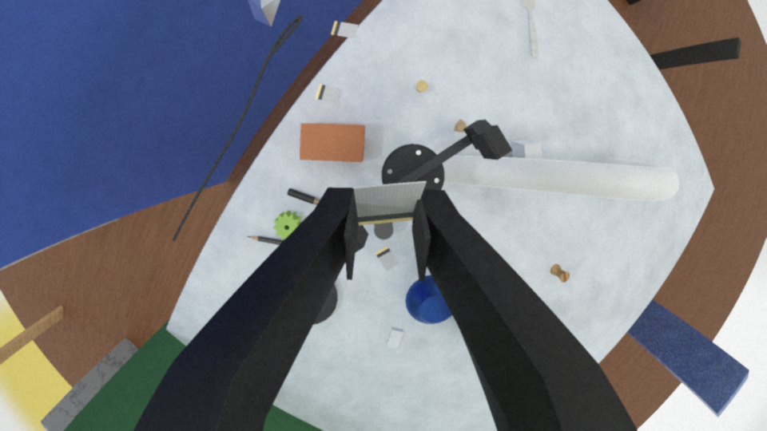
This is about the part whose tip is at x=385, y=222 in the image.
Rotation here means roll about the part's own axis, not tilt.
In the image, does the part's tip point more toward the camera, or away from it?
Away

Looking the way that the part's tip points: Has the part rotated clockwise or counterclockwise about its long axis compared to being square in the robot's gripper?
Counterclockwise
